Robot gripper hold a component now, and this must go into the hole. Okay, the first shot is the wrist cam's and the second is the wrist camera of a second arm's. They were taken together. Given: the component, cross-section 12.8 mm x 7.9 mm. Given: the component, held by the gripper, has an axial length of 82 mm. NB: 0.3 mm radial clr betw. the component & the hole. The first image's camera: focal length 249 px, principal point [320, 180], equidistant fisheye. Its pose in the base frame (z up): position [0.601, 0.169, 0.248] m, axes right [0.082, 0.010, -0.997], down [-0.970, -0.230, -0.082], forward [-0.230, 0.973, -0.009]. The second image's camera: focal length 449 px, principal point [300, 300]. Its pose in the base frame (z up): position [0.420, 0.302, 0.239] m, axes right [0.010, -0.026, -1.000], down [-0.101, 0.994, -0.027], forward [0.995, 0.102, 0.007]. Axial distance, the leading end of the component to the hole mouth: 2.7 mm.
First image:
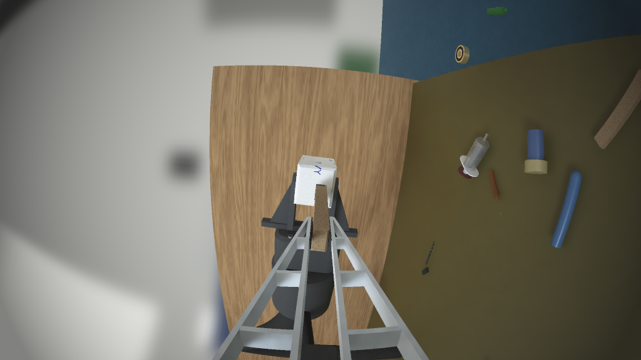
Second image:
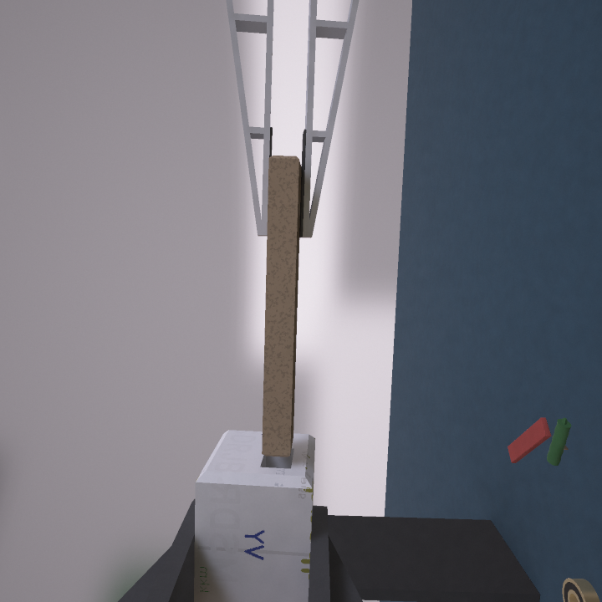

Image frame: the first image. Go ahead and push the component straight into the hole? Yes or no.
Yes. It's lined up and straight, so slide it straight in.

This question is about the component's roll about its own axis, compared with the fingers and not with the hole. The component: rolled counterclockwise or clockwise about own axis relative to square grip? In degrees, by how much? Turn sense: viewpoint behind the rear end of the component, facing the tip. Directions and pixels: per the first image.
Clockwise, 7°
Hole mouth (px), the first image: [320, 192]
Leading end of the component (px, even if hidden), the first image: [320, 193]
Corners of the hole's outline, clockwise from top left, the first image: [316, 183], [327, 185], [324, 201], [314, 199]
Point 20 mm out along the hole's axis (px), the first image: [320, 200]
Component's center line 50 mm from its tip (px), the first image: [320, 216]
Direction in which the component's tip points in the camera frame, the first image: [0.00, -0.23, 0.97]
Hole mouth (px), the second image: [278, 457]
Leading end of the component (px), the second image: [278, 448]
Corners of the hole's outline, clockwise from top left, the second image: [266, 446], [294, 448], [291, 468], [260, 467]
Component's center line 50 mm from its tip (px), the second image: [283, 276]
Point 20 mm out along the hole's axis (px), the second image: [279, 390]
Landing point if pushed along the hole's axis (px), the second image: [278, 457]
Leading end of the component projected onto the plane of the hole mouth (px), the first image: [320, 192]
